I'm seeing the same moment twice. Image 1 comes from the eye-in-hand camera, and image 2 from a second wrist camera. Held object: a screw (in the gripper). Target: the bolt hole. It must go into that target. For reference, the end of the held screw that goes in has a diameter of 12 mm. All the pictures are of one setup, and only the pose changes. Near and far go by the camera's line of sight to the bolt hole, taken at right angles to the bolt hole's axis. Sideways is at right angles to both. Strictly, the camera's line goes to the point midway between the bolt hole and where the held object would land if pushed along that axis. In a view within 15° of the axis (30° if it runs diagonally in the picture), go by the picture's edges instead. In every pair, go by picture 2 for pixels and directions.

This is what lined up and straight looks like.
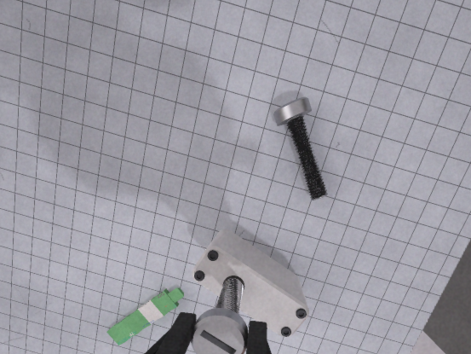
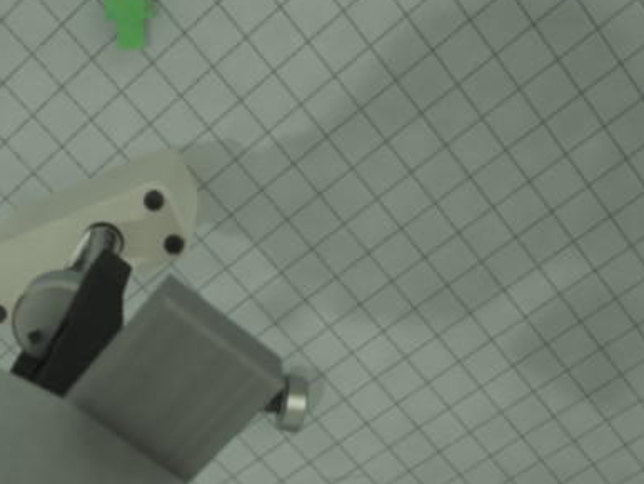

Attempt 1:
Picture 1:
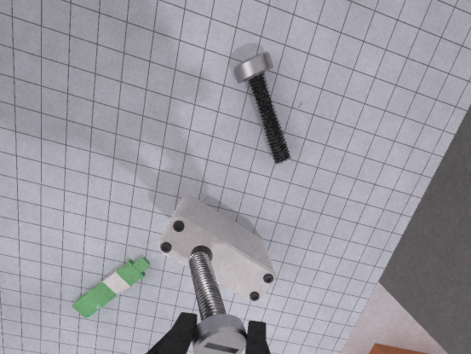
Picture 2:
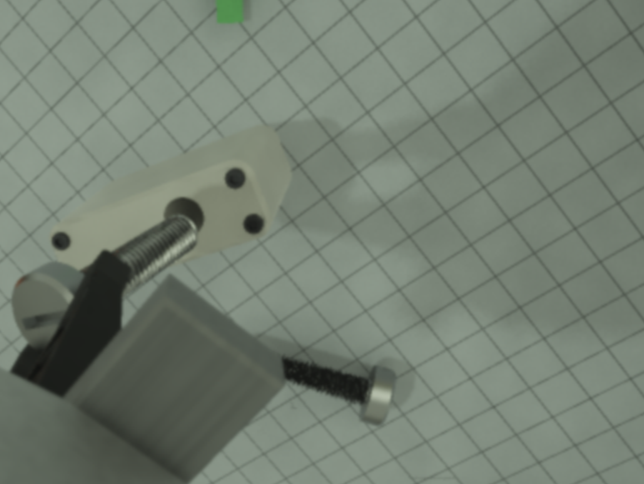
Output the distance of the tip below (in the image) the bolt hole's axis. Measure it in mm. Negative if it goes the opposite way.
0.8
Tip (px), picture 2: (181, 232)
